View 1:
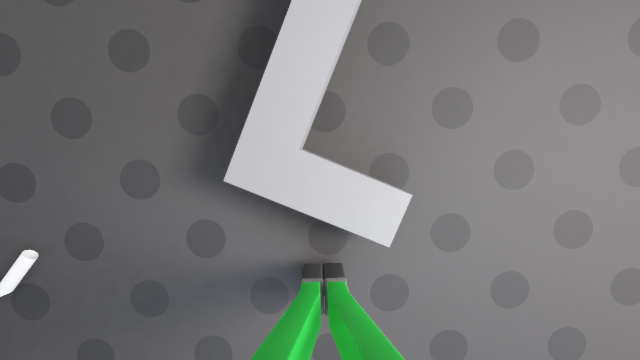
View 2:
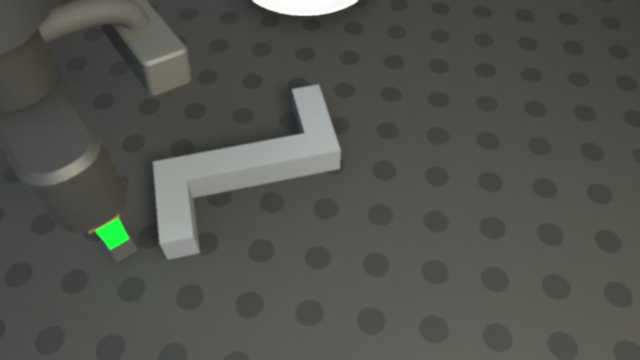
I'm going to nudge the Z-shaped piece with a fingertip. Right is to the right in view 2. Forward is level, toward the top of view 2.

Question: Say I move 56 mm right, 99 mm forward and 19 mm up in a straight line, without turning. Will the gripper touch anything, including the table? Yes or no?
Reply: Yes
